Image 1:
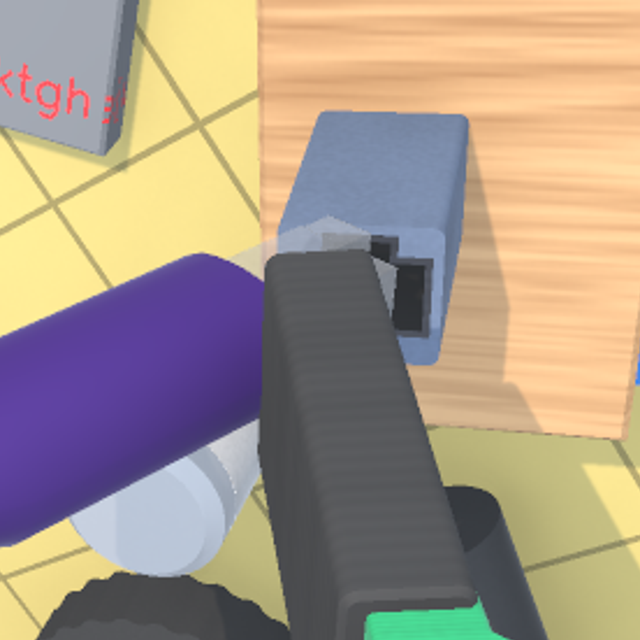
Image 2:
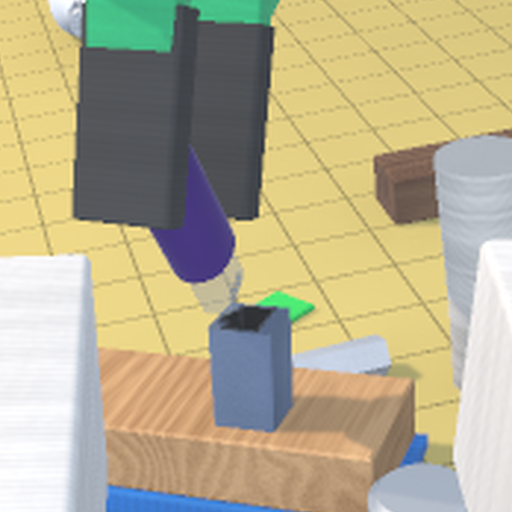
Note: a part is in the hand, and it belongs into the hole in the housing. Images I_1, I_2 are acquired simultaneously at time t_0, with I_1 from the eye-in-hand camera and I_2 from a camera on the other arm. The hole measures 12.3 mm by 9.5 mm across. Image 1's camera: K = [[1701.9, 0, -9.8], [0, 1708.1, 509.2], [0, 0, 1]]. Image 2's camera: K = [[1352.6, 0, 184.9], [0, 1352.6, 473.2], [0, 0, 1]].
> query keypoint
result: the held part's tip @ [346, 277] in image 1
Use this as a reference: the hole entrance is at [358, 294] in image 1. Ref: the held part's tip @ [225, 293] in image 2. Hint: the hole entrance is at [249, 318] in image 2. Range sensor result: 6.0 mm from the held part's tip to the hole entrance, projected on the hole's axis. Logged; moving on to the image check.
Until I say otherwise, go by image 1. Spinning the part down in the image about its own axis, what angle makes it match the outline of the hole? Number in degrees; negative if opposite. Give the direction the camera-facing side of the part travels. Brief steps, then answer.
Across its tip, its midline runs from [342, 318] to [350, 234]
Matched to the hole, that would run from [344, 319] to [348, 233]
So it's rolled about 3° down in the image
So: -3

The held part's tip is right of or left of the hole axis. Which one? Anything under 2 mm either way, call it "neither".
neither

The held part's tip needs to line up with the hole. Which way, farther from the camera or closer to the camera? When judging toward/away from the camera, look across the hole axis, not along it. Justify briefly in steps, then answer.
Image 1: tip at [346, 277], hole at [358, 294]
Image 2: tip at [225, 293], hole at [249, 318]
Let g be the gap along the axis, d the offset away from image 1's camera, and s the offset to the right in image 1
s ≈ -1.6 mm
In image 1 it looks -1.3 mm out along the axis: 0.52 g + 0.85 d + 0.01 s = -1.3
In image 2 it looks 6.0 mm out along the axis: 0.92 g - 0.21 d + 0.33 s = 6.0
Solving: g = 5.9 mm, d = -5.1 mm
So: Farther

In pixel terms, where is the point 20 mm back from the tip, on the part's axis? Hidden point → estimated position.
[192, 350]

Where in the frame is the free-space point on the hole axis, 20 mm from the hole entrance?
[327, 409]

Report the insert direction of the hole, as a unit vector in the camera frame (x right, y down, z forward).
[0.30, -0.60, 0.74]

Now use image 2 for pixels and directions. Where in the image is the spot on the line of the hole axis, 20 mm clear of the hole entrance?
[245, 235]

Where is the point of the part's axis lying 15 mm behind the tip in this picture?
[204, 254]

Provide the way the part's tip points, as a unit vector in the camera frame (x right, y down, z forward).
[0.33, 0.47, 0.82]

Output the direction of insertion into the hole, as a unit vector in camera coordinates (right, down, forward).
[0.07, 0.87, 0.50]

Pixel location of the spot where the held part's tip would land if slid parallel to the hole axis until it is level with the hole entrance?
[227, 317]

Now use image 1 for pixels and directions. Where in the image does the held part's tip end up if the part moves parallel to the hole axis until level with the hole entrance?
[355, 246]

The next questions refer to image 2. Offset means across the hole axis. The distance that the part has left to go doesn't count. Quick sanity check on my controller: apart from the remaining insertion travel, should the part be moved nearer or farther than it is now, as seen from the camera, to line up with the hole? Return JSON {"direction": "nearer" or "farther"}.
{"direction": "nearer"}

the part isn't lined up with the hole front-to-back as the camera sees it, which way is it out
back, away from the camera
